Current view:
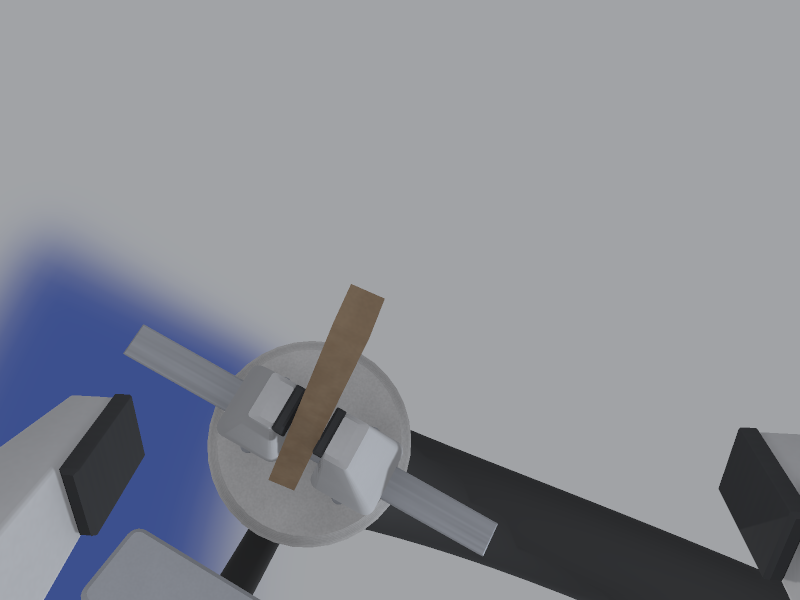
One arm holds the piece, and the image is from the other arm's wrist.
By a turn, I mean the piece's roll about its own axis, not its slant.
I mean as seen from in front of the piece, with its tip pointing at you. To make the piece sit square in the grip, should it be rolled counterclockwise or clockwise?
clockwise

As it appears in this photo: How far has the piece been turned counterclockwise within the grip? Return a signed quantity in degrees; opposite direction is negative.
7

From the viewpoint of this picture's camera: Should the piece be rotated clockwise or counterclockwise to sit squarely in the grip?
clockwise
